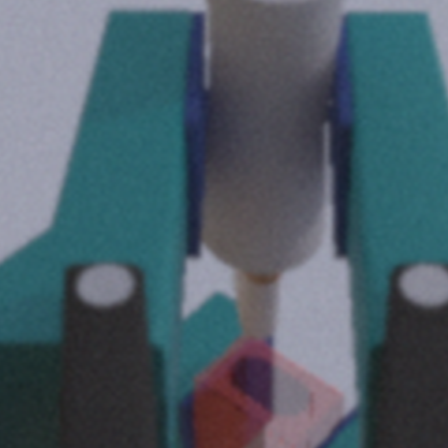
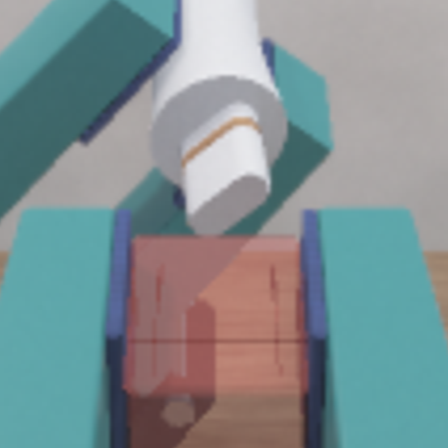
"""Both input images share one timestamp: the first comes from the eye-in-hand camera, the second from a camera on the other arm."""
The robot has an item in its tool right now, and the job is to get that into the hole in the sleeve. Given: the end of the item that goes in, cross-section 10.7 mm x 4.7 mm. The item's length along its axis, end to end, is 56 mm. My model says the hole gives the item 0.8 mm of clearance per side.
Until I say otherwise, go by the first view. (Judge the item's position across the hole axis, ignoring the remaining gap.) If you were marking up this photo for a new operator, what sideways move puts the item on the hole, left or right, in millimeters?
Right, 1.8 mm

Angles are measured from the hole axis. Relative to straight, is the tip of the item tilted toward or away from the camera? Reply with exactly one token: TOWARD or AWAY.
AWAY

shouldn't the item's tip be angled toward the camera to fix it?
yes

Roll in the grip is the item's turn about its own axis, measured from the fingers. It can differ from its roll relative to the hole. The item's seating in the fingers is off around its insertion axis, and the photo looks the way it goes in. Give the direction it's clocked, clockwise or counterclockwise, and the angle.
counterclockwise, 10°

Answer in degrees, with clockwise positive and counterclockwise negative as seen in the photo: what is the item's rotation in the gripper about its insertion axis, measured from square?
-10°

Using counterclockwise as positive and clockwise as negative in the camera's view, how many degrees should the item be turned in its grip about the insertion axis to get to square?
-10°

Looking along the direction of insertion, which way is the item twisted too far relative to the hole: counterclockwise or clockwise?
clockwise

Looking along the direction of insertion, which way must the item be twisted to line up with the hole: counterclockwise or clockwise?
counterclockwise

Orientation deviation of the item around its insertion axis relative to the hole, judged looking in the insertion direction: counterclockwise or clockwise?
clockwise

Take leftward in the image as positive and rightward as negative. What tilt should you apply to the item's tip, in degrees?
-2°
